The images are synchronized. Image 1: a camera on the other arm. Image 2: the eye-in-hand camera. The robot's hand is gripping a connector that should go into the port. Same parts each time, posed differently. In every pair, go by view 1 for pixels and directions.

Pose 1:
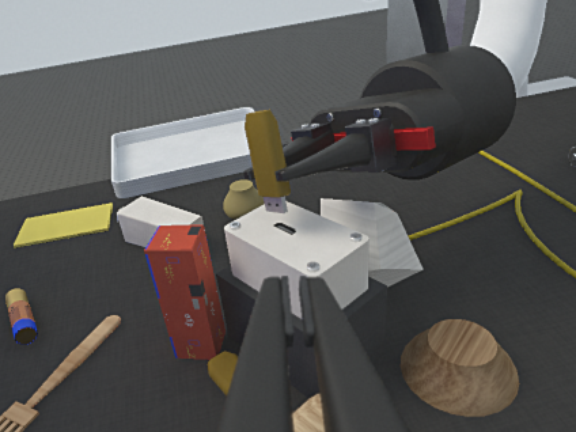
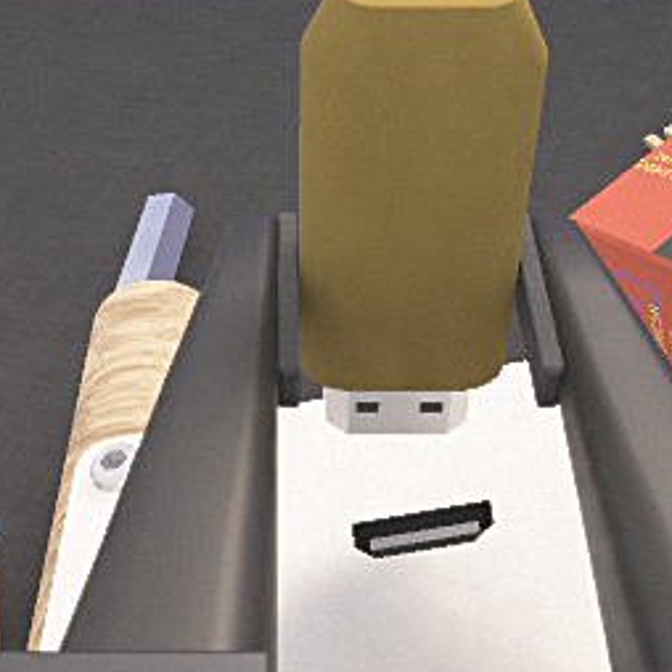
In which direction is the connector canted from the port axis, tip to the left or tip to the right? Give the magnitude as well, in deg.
Right, 5.3 deg
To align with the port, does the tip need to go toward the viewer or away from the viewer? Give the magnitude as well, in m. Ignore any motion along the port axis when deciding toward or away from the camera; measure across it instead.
Away, 0.0024 m
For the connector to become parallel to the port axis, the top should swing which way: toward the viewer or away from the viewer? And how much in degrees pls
Toward, 15.0 deg
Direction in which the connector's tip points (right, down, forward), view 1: [0.21, 0.93, 0.29]

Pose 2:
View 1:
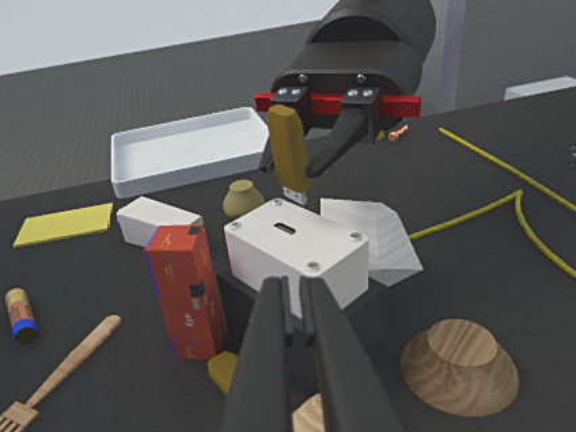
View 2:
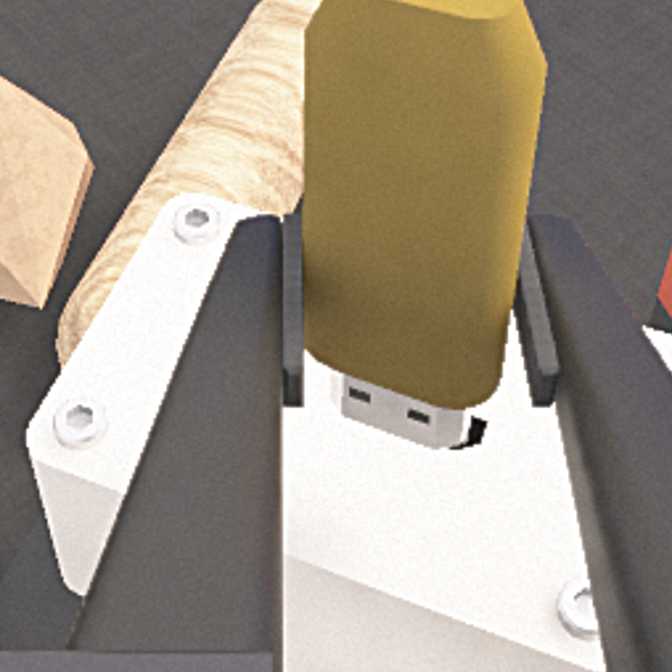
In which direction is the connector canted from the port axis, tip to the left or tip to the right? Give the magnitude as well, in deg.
Right, 4.0 deg
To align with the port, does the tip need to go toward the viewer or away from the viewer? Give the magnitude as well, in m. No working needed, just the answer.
Toward, 0.0062 m
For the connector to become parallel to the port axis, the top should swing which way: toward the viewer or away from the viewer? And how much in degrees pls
Away, 7.0 deg
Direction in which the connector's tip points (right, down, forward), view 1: [0.20, 0.75, 0.63]

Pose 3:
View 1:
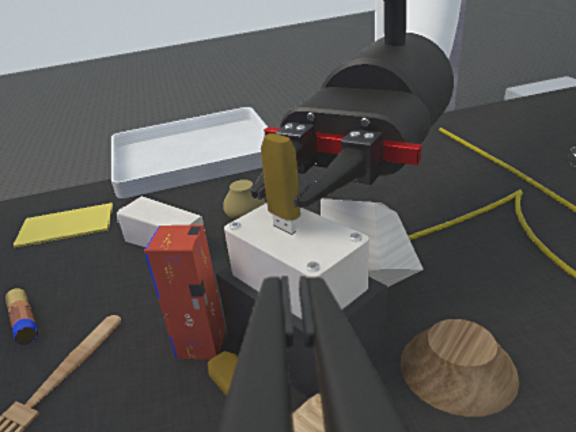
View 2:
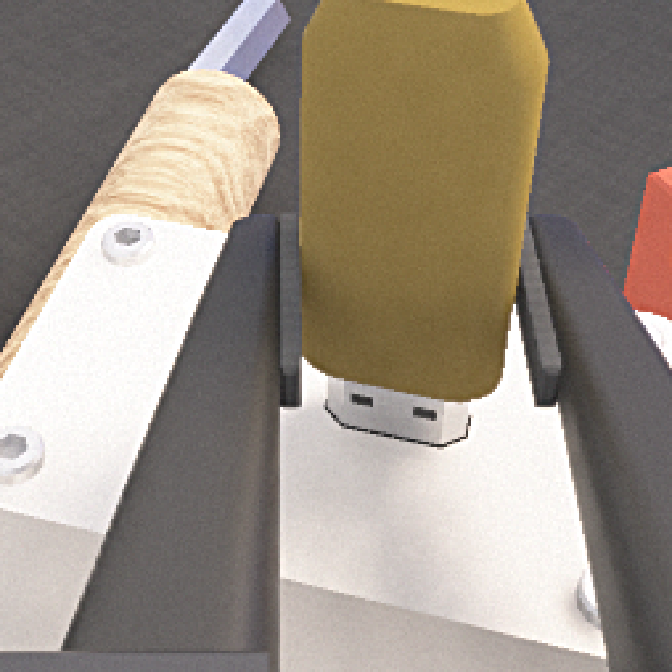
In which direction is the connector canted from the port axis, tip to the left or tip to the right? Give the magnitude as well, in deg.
Right, 0.1 deg
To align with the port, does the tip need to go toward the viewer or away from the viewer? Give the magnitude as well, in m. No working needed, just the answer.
Toward, 0.0001 m
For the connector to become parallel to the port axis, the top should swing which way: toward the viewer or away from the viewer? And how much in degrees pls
Away, 0.1 deg
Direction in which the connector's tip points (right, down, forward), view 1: [0.13, 0.83, 0.54]

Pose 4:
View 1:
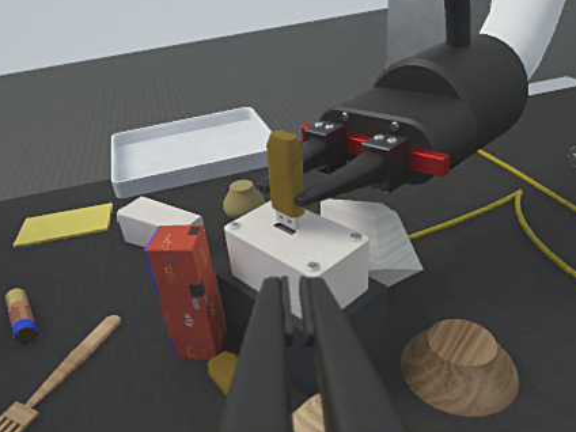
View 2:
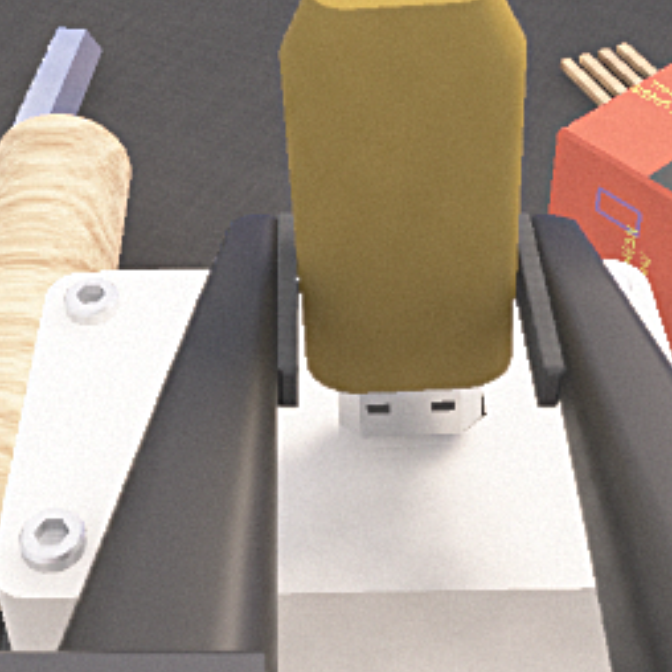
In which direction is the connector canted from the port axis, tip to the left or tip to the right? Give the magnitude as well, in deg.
Left, 1.3 deg
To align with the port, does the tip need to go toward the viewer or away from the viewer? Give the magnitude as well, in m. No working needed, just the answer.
Toward, 0.0010 m
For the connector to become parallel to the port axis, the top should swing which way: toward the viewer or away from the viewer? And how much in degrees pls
Away, 1.8 deg
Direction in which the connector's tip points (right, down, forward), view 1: [0.10, 0.82, 0.56]

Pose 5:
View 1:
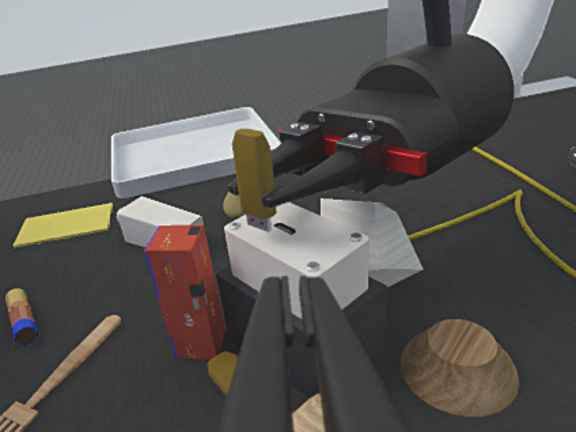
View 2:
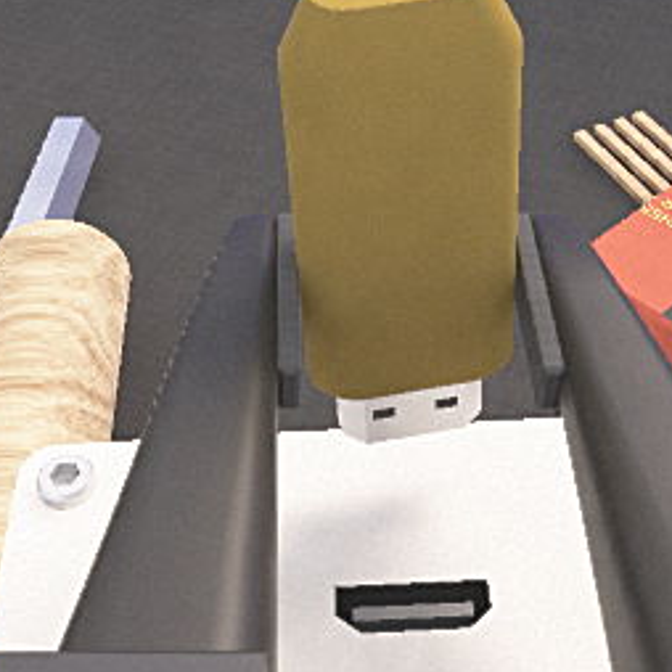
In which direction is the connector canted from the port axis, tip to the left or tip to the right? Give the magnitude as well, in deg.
Left, 0.4 deg
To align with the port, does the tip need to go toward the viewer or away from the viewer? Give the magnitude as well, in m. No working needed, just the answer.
Away, 0.0088 m
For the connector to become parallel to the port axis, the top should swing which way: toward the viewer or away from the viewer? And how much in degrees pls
Away, 0.1 deg
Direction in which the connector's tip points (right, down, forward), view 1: [0.12, 0.84, 0.54]

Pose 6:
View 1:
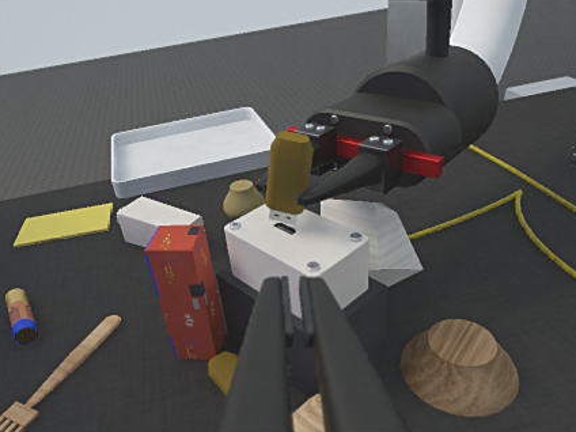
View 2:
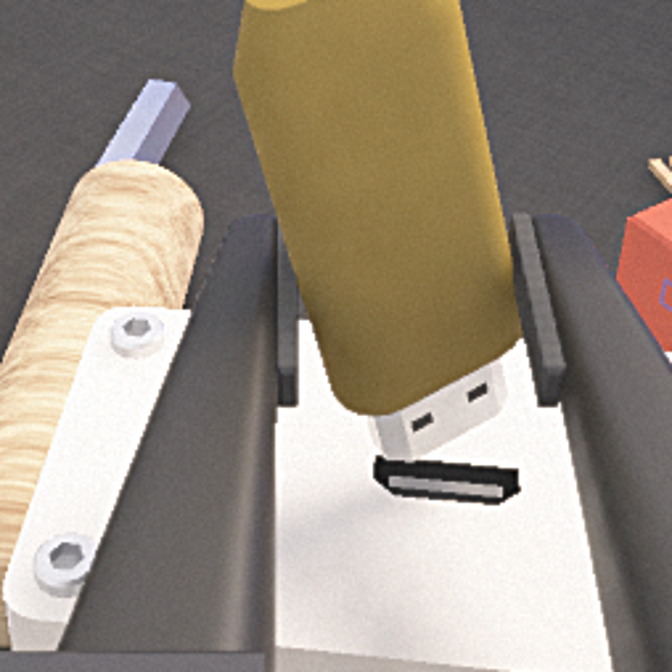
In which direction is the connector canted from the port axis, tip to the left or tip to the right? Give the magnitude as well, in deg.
Left, 9.6 deg
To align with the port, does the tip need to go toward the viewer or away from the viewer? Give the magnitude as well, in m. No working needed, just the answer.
Away, 0.0014 m
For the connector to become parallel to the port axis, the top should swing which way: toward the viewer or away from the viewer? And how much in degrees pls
Away, 11.2 deg
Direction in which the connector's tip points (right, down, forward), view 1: [-0.04, 0.72, 0.69]
